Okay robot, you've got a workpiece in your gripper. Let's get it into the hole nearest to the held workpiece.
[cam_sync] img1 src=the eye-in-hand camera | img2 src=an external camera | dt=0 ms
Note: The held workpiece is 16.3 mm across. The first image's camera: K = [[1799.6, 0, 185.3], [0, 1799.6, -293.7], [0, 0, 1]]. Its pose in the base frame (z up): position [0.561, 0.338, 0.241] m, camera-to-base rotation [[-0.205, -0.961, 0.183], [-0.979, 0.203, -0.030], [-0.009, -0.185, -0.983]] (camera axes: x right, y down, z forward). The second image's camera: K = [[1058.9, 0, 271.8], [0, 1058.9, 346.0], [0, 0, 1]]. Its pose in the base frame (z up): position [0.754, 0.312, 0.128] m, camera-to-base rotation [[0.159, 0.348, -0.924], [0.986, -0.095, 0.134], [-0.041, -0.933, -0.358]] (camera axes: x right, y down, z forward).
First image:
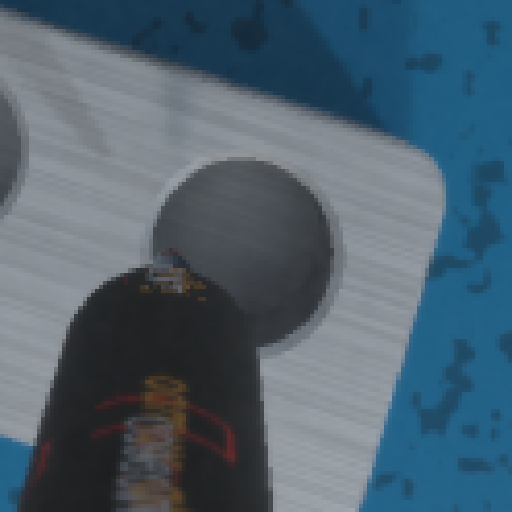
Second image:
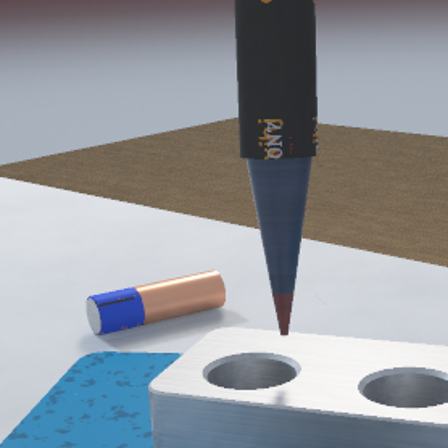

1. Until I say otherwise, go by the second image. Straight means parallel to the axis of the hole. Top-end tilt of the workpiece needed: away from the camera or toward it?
The top end needs tilting 7° toward the camera.

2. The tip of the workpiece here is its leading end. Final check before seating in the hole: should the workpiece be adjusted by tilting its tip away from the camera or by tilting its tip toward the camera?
It should be adjusted by tilting its tip 7° away from the camera.

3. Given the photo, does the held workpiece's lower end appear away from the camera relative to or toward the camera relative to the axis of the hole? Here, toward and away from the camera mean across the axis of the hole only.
Toward

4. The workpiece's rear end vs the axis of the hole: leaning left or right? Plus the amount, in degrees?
Right, 1°

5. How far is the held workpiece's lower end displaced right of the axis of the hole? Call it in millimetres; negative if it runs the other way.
7.5
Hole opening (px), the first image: [242, 254]
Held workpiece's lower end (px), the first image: [170, 256]
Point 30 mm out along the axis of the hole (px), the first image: [249, 291]
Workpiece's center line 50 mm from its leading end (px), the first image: [156, 412]
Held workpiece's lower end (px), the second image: [284, 335]
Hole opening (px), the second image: [251, 370]
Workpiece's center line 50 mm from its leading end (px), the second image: [277, 99]
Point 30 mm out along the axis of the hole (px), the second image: [244, 239]
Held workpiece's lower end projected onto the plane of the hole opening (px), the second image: [285, 370]
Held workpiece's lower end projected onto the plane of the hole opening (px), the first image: [171, 247]
